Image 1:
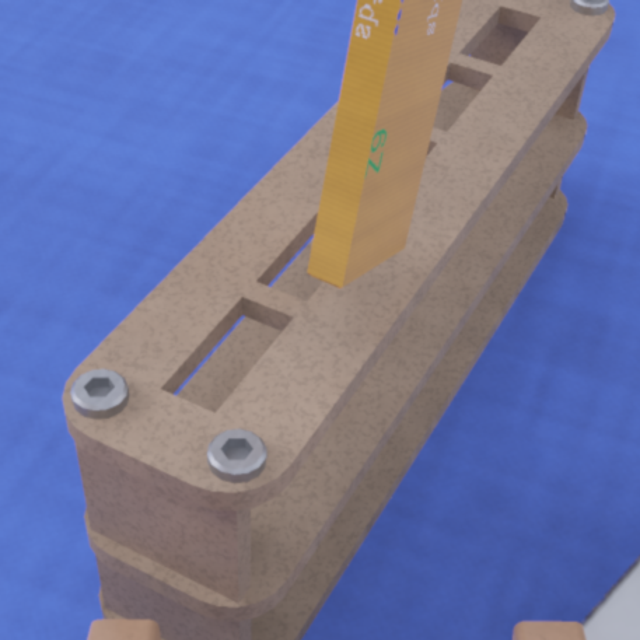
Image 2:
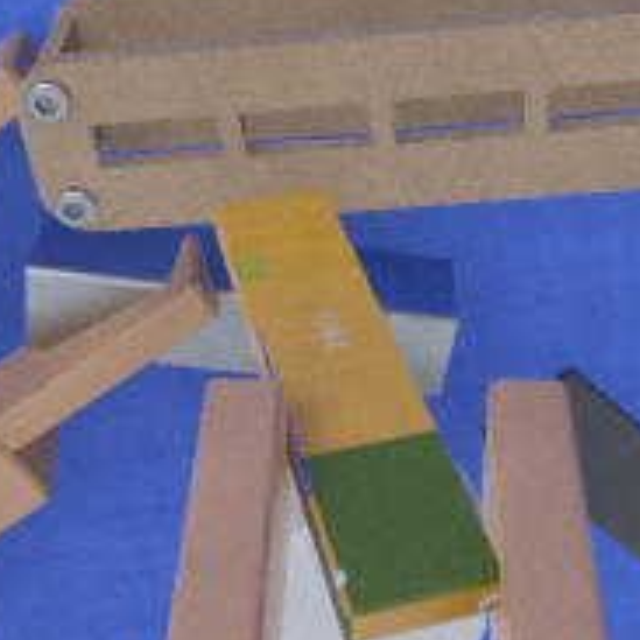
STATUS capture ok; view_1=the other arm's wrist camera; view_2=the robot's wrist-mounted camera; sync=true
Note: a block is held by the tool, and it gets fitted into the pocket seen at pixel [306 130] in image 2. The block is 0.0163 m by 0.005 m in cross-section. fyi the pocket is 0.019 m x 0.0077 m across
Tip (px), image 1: (356, 263)
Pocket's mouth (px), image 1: (315, 251)

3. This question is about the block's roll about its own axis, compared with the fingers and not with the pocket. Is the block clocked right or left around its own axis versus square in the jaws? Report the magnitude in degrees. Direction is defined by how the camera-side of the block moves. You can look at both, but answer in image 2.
Left, 1°
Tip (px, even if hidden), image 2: (269, 208)
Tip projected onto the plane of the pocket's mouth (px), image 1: (353, 301)

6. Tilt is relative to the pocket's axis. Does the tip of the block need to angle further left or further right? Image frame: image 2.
Further right

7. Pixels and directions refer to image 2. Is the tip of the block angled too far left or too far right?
Too far left
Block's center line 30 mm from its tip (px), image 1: (407, 23)

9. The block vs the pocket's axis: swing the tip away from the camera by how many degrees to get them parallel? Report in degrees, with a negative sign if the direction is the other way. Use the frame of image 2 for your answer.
-4

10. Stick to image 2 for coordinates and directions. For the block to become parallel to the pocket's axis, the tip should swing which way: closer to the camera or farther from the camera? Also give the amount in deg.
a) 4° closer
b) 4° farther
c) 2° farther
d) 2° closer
a

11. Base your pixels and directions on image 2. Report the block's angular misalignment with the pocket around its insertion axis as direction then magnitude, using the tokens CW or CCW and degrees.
CW 5

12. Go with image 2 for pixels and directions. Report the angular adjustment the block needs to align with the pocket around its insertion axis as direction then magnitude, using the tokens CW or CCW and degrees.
CCW 5
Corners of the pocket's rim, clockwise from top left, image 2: (239, 113), (368, 102), (373, 146), (246, 157)
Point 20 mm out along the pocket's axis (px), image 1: (322, 124)

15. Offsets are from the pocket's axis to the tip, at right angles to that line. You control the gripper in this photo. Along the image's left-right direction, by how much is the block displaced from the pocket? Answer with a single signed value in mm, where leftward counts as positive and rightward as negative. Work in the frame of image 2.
+4 mm

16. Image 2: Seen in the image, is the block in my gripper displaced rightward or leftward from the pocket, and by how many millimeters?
Leftward, 4 mm
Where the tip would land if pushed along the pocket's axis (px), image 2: (272, 184)
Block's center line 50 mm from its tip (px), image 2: (359, 440)

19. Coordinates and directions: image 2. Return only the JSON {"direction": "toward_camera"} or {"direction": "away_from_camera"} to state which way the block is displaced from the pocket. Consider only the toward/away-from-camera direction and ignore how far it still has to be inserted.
{"direction": "away_from_camera"}

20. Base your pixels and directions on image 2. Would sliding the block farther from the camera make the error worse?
Yes
